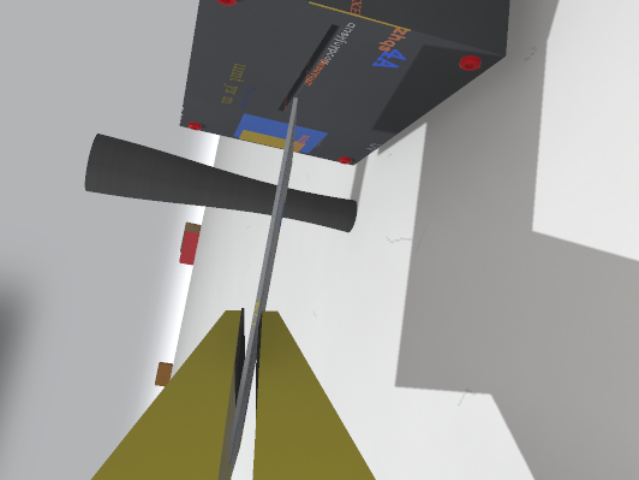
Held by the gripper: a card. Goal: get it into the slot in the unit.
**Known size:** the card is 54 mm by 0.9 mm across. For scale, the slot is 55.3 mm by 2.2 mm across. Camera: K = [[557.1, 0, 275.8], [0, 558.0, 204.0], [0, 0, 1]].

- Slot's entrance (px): [304, 76]
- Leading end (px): [293, 135]
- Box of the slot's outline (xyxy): [277, 25, 341, 112]
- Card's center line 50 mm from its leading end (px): [258, 322]
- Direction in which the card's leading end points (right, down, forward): [0.18, -0.97, 0.19]
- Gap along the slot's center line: 16 mm
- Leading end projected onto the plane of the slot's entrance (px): [301, 80]
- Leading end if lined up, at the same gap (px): [295, 132]
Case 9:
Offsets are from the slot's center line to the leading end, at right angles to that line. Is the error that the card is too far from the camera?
Yes
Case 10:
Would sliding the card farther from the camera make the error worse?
Yes
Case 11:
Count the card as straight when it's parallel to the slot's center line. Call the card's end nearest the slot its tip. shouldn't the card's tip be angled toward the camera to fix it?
no
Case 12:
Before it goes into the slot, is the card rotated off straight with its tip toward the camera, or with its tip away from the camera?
It's rotated with its tip toward the camera.
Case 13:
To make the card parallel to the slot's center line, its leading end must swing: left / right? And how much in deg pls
Left, 1 deg
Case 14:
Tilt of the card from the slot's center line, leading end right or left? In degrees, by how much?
Right, 1 deg
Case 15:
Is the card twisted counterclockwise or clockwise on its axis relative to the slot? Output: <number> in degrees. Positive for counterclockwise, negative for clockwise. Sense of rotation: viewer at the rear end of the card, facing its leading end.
+13
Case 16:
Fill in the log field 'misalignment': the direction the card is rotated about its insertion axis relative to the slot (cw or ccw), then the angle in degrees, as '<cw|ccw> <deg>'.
ccw 13
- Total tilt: 2 deg
